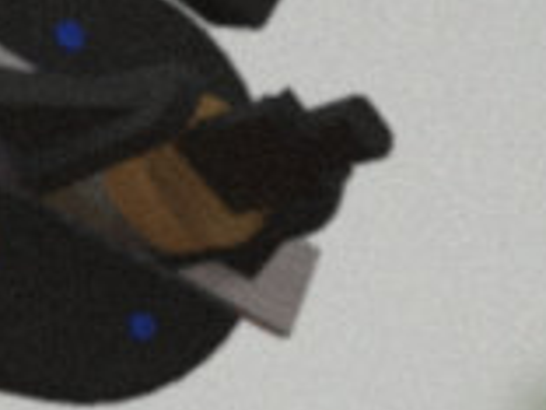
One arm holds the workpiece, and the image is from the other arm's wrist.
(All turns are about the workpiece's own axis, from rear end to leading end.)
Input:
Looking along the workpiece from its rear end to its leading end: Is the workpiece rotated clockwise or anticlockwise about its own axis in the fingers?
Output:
anticlockwise

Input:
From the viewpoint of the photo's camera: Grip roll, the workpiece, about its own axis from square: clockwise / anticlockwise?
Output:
clockwise

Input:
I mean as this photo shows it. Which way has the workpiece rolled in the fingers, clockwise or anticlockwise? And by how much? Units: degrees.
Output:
clockwise, 19°
